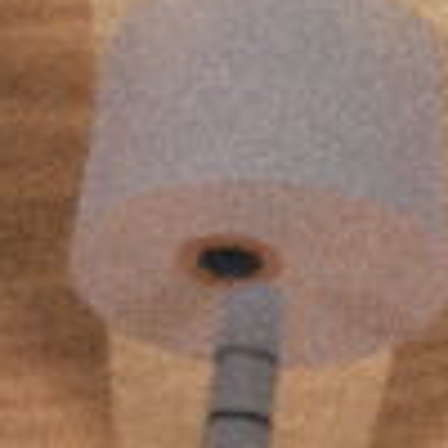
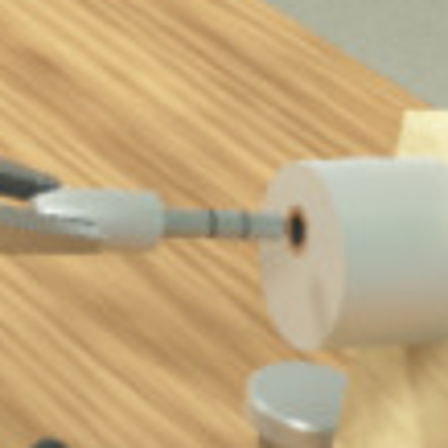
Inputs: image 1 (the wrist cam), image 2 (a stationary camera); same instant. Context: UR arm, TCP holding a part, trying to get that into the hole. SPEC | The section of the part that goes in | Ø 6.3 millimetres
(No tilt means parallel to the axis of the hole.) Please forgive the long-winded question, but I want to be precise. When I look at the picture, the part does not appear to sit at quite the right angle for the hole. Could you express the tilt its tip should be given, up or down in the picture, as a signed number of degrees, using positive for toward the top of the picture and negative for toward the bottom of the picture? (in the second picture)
+4°

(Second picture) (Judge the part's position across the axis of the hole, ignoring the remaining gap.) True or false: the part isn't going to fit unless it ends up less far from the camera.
False

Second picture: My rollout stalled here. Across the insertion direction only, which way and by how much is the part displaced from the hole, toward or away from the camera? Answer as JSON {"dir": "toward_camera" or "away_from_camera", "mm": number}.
{"dir": "toward_camera", "mm": 4}

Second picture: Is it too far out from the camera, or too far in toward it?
Too far in toward the camera, 4 mm.
